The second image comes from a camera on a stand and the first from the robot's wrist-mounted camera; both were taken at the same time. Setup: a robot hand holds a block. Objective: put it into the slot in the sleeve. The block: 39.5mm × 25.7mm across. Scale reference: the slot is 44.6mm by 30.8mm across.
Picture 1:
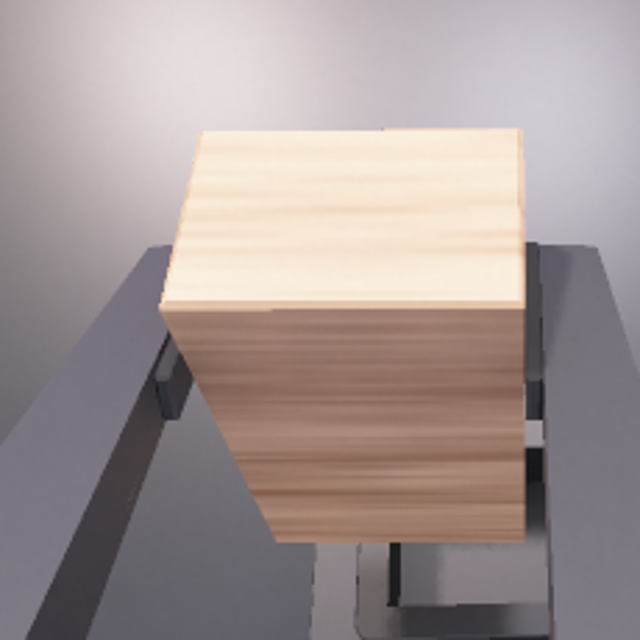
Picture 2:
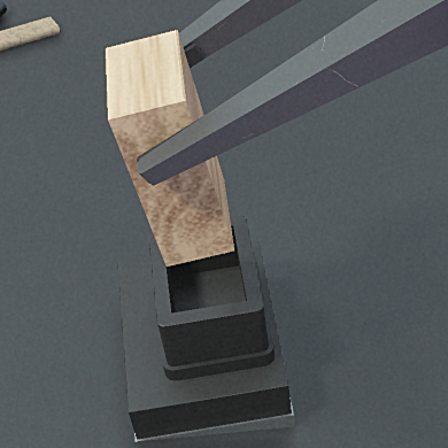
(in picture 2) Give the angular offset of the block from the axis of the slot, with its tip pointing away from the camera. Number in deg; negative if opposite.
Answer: 0

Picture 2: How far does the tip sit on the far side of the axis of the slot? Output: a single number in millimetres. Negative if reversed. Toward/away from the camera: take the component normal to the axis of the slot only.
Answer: -15.7

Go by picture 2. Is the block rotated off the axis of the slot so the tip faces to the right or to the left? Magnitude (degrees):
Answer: right, 7°

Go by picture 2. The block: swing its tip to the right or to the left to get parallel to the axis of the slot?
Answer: left

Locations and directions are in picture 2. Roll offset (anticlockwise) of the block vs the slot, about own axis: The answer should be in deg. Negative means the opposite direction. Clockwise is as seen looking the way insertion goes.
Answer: -1
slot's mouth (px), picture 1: (501, 522)
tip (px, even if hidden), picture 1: (405, 468)
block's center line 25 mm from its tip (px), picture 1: (390, 398)
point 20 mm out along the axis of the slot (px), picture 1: (500, 494)
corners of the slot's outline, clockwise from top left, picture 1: (392, 450), (608, 445), (619, 600), (387, 606)
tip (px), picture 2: (196, 223)
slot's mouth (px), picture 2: (203, 268)
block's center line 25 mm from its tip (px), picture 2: (179, 174)
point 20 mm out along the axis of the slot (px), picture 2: (197, 233)
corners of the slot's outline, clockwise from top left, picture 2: (162, 237), (233, 225), (247, 300), (171, 313)
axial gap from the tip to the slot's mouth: 40.0 mm
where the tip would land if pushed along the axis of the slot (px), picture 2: (209, 294)
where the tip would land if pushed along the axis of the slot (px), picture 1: (422, 529)
